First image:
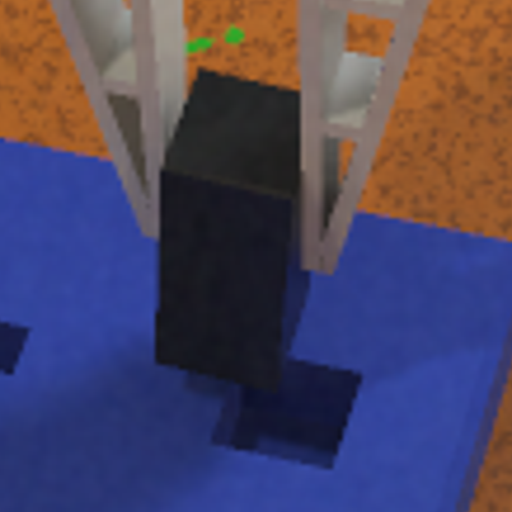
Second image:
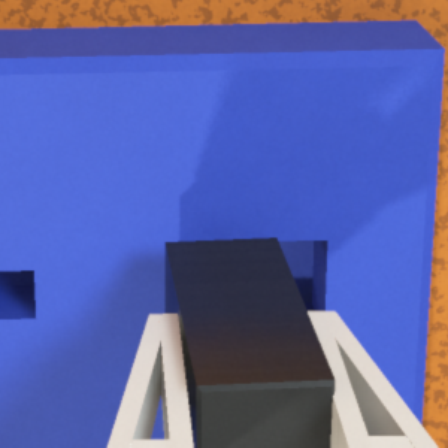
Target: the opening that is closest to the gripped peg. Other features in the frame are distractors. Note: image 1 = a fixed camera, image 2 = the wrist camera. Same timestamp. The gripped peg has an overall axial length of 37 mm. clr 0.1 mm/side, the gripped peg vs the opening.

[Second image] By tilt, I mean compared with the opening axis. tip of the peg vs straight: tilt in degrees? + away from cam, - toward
-3°

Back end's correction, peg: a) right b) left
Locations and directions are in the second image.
b

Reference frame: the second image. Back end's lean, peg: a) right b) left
a

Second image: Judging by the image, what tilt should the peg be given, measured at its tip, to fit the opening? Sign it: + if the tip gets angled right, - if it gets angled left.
2°

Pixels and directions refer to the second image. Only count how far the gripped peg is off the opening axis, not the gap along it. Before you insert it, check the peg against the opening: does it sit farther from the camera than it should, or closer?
Closer

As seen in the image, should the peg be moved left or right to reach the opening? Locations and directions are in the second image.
Right

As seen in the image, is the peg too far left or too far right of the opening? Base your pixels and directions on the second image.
Too far left

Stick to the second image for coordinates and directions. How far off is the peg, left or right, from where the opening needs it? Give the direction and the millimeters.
7.2 mm left
